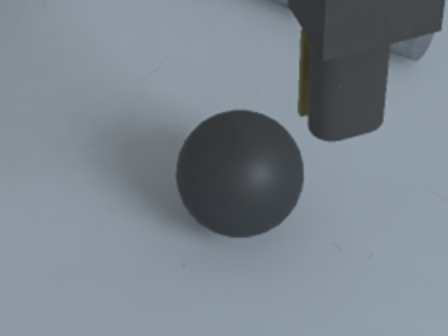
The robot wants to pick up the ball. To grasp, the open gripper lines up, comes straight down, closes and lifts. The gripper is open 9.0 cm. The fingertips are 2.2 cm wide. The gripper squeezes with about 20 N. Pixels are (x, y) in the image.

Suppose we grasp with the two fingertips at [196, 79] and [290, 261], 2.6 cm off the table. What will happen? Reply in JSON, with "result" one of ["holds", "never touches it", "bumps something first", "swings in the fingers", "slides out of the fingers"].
{"result": "holds"}
